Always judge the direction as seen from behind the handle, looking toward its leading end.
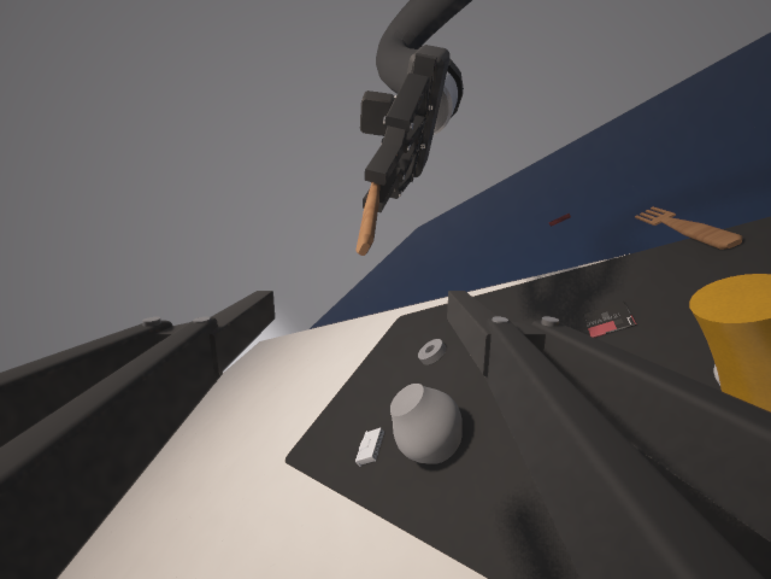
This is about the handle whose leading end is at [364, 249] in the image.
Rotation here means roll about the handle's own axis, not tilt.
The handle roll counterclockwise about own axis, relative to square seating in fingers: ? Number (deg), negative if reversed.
+17

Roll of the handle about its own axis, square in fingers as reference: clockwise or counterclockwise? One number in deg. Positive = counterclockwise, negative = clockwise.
+17
